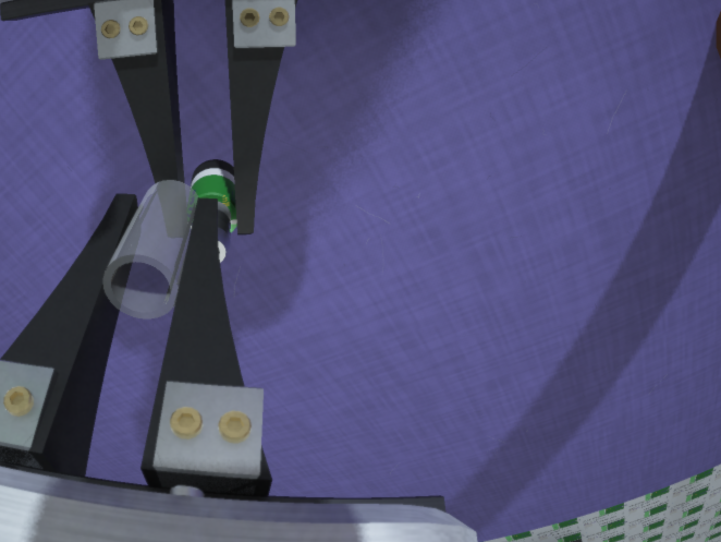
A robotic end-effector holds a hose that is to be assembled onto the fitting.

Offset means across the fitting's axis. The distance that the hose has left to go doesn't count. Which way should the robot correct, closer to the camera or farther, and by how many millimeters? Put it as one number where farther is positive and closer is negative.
+15.4 mm

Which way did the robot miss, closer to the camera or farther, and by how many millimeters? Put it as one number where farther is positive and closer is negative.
-15.4 mm

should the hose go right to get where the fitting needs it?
yes

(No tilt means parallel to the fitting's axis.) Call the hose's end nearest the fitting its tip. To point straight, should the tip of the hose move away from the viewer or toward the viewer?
toward

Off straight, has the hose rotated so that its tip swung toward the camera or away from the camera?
Away from the camera

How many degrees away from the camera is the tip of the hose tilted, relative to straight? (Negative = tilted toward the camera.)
2°

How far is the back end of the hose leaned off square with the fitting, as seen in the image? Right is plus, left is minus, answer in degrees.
-4°

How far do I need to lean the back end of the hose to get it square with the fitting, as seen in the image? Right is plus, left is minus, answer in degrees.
4°
